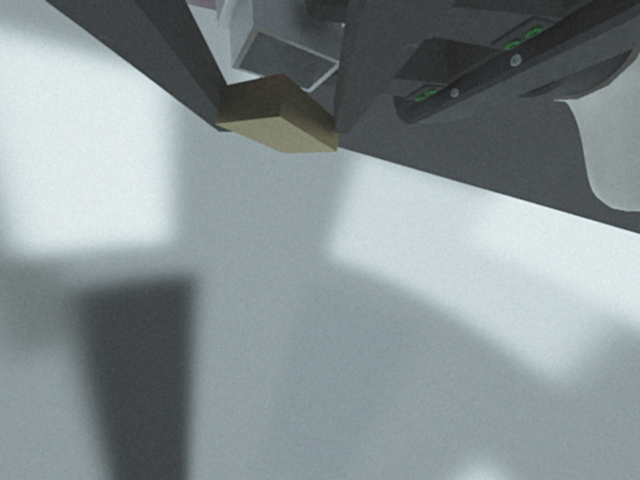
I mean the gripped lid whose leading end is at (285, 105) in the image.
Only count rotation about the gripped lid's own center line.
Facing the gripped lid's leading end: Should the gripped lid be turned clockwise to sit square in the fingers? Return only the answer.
no

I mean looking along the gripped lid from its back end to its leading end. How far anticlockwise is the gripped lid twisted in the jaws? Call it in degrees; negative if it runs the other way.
31

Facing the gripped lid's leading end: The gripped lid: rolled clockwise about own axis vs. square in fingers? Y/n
yes

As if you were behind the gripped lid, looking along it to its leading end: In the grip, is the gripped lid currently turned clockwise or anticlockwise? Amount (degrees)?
31° anticlockwise
